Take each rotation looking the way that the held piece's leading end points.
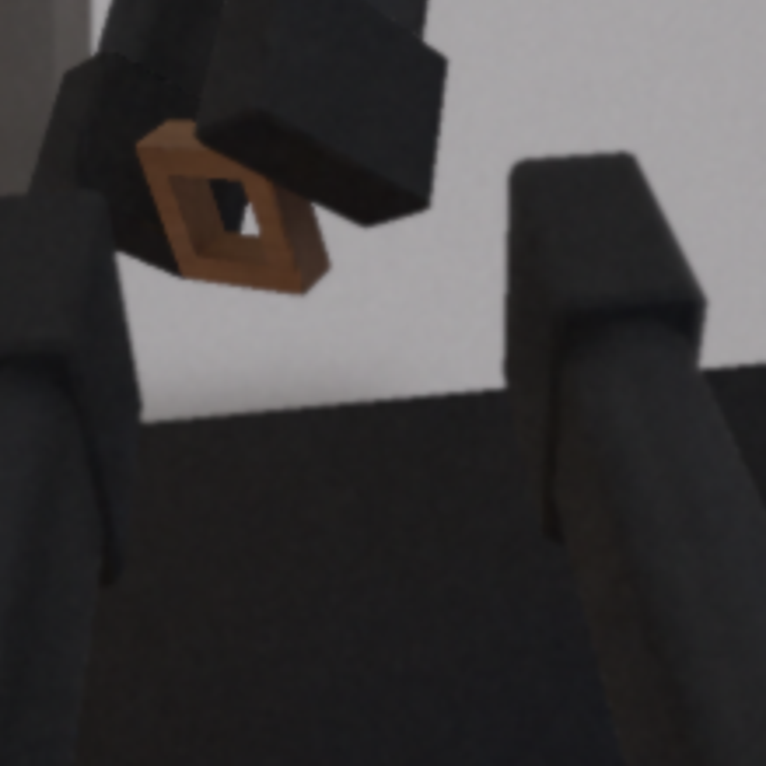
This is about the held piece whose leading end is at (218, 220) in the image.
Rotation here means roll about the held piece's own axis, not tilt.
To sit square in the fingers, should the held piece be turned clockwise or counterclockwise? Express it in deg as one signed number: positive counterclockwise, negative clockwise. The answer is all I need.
-19
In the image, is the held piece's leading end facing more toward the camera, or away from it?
toward
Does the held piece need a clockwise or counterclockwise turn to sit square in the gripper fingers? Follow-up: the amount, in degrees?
clockwise, 19°
